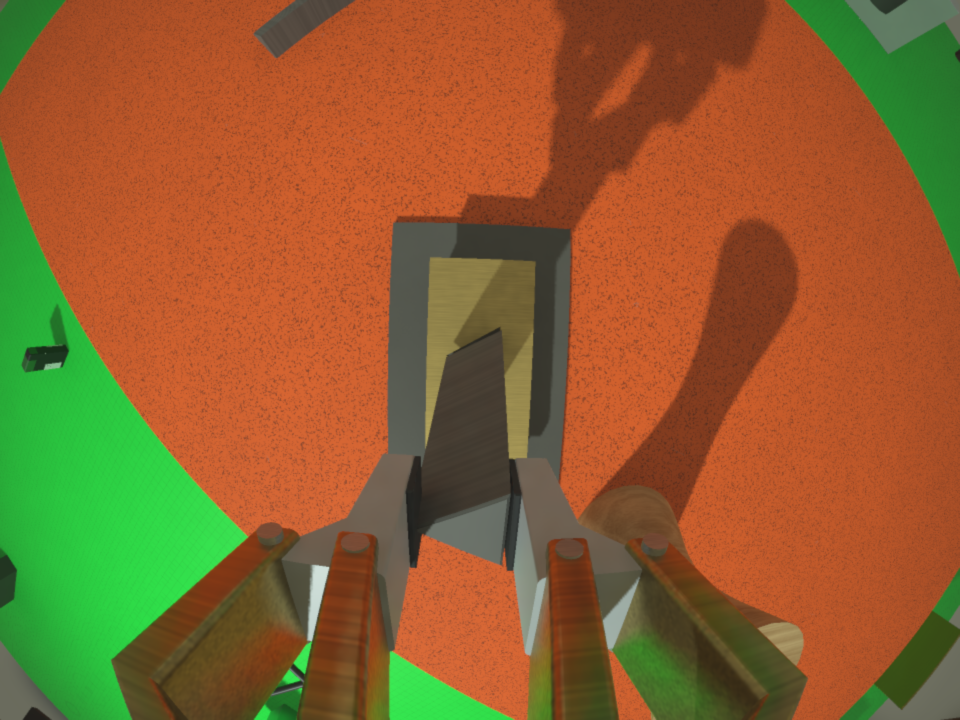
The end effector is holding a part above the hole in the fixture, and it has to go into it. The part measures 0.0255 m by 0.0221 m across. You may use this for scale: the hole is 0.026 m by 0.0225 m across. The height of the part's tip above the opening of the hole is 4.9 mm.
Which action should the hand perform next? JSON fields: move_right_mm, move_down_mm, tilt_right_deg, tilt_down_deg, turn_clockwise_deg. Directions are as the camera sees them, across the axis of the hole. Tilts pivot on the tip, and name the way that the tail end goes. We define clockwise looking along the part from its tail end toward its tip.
{"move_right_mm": 0.0, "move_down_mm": -0.1, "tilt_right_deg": 3, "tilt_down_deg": -21, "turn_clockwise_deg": 0}
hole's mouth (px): x=481, y=356
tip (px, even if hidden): x=482, y=357
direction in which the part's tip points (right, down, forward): [0.04, -0.43, 0.90]
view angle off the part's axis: 25°
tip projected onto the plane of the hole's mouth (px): x=481, y=356
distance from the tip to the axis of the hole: 0 mm
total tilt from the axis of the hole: 21°
